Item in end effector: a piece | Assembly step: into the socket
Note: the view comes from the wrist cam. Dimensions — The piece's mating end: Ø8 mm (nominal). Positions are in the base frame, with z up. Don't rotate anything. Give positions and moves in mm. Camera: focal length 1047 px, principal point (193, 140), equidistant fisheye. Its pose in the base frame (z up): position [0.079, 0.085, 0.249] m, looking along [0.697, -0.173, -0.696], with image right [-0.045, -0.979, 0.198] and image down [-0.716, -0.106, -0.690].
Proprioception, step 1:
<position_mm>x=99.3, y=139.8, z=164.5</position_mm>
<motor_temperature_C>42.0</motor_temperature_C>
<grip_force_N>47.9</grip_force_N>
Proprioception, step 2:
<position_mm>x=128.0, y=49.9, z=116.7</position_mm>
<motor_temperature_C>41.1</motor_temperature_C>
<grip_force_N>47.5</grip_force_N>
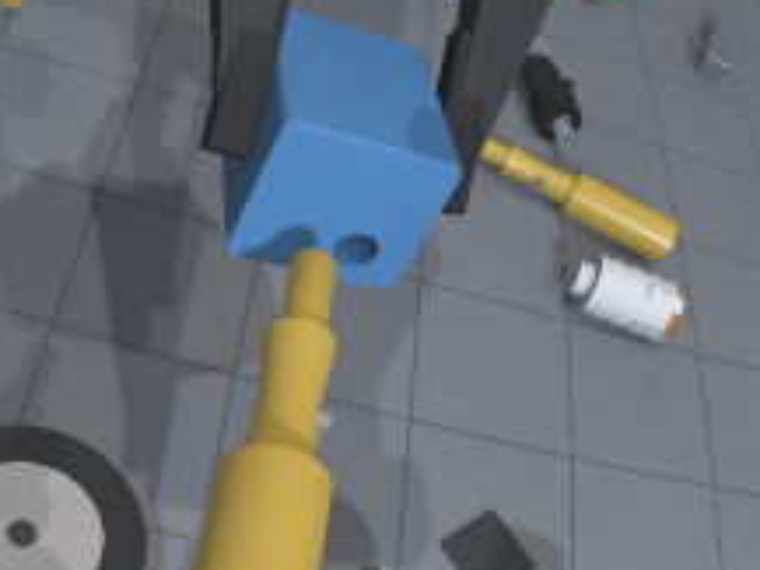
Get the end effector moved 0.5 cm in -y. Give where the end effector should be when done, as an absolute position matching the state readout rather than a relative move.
x=128.0, y=44.9, z=116.7

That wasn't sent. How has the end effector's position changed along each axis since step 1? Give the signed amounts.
x=28.7, y=-89.9, z=-47.8

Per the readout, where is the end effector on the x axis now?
128.0

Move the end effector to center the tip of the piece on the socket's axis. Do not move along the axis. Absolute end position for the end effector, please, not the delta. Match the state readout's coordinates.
x=126.5, y=39.2, z=111.4
